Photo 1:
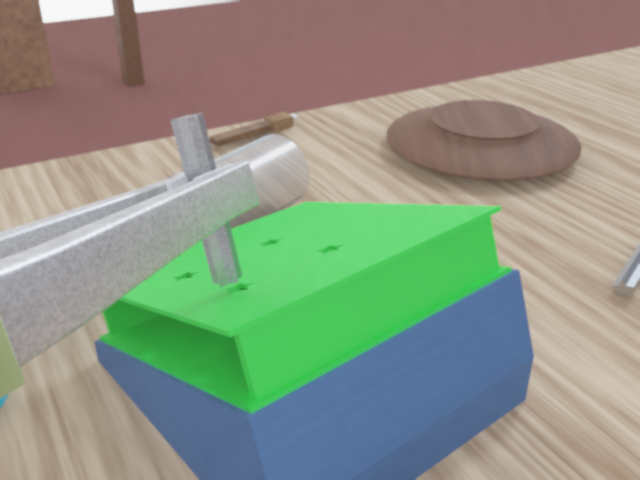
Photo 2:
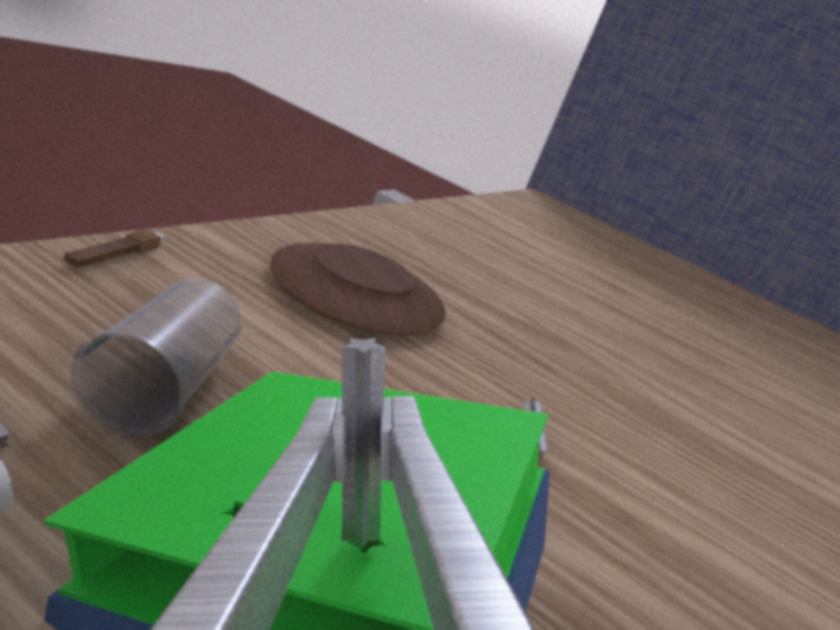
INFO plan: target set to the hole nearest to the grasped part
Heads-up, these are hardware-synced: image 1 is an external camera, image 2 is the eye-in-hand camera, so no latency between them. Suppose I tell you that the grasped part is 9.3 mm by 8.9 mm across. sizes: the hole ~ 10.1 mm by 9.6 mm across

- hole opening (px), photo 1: (238, 287)
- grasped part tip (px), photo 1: (228, 281)
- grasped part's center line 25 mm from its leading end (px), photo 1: (208, 202)
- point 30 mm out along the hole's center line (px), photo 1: (213, 193)
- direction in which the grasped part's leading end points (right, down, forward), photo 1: [0.20, 0.94, 0.27]
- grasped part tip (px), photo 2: (360, 536)
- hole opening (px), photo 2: (366, 540)
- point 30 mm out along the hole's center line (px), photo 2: (363, 432)
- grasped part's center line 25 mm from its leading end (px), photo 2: (361, 445)
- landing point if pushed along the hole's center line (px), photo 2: (360, 546)
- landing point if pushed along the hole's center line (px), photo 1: (230, 290)

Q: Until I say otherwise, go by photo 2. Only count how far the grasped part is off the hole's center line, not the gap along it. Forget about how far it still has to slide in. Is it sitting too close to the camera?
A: Yes

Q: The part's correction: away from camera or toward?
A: Away from the camera.

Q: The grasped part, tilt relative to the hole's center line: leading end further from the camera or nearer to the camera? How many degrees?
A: 1° further

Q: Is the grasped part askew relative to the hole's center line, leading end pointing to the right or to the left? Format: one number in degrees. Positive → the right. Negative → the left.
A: -2

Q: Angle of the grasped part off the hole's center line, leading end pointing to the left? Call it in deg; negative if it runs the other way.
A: 2

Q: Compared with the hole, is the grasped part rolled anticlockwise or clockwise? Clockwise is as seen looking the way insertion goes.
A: anticlockwise

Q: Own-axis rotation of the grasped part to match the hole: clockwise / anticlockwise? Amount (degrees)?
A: 10° clockwise

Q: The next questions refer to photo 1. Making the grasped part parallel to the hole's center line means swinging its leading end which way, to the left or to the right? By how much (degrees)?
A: 1° right
